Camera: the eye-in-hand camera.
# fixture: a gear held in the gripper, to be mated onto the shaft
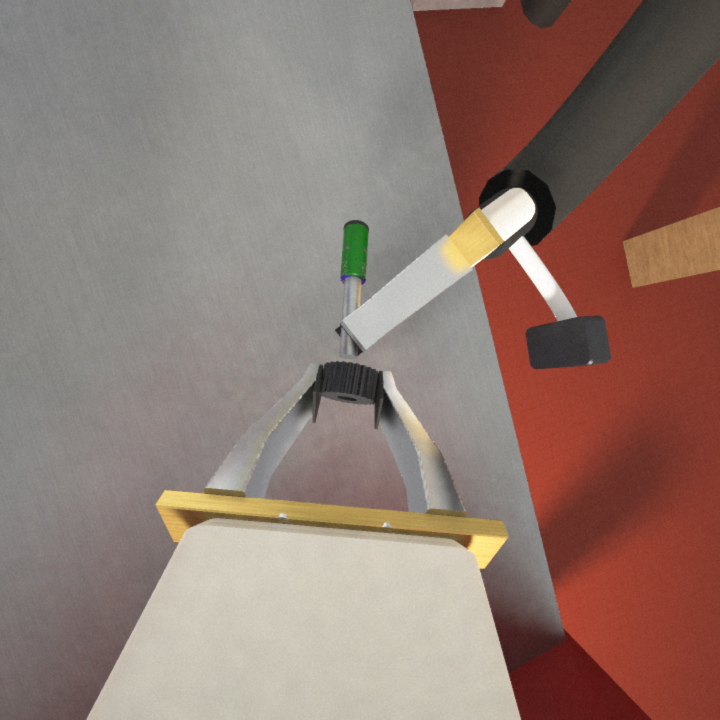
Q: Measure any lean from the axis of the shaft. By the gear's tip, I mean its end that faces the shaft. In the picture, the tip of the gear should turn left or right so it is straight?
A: left

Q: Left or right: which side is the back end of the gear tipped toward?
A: Left

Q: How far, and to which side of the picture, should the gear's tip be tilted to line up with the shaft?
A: 6° to the left

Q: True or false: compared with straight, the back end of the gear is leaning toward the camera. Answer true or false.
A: true

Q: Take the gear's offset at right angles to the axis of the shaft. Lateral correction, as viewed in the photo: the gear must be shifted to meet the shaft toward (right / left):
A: Left

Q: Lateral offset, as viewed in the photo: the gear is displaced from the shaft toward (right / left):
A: Right

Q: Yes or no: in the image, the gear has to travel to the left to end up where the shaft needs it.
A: Yes
